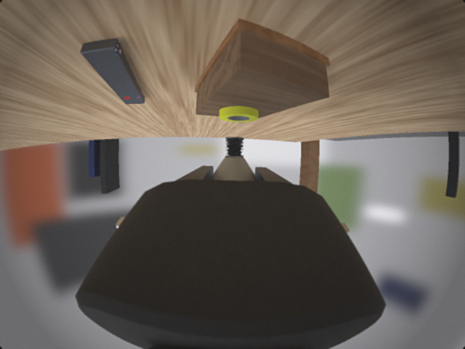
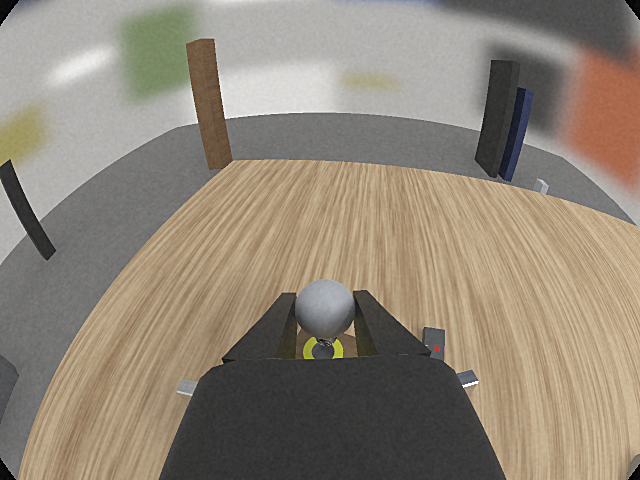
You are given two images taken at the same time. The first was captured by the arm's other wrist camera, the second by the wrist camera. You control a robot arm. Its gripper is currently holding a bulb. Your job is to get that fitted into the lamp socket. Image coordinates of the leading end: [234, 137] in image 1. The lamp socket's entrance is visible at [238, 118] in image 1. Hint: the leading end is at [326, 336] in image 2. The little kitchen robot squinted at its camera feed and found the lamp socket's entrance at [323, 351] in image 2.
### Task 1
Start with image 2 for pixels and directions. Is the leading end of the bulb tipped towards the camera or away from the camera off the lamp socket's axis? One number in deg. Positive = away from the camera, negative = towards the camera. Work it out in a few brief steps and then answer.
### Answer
Leading end at [326, 336]
30 mm back along its center line: [324, 306]
If it were straight, that would be at [325, 306]
The difference has a component of 0.1 px away from the camera
At about 1.84 px/mm, that's 0.1 / 1.84 = 0.1 mm
Its rear end leans asin(0.1 / 30) = 0° that way
So: 0
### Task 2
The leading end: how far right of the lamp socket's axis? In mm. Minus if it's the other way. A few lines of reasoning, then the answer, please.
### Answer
Leading end at [326, 336], lamp socket at [323, 351]
Gap along the axis ≈ 11.1 mm
Pushed straight in, it lands at [326, 345]
Its miss has a component of 3.7 px right
Scale that way ≈ 1.74 px/mm
Offset = 3.7 / 1.74 = 2.1 mm
So: 2.1
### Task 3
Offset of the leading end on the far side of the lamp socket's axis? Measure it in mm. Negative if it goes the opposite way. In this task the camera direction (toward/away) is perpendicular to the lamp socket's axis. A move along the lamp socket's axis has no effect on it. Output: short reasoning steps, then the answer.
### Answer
Image 2: leading end at [326, 336], lamp socket at [323, 351]
Image 1: leading end at [234, 137], lamp socket at [238, 118]
Let g be the gap along the axis, d the offset away from image 2's camera, and s the offset to the right in image 2
s ≈ 2.1 mm
In image 2 it looks 8.0 mm out along the axis: 0.4 g + 0.92 d - 0.02 s = 8.0
In image 1 it looks 11.7 mm out along the axis: 0.98 g + 0.21 d = 11.7
Solving: g = 11.1 mm, d = 3.9 mm
So: 3.9
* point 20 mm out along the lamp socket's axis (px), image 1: [238, 152]
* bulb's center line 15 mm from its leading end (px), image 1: [234, 162]
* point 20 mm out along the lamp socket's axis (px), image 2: [322, 336]
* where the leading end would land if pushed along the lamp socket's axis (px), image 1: [235, 119]
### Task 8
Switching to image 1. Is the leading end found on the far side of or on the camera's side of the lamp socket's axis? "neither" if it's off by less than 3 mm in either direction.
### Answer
far side
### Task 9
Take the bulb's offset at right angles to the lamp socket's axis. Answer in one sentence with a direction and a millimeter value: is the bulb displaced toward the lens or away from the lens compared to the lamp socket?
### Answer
It is displaced 3.9 mm away from the lens.
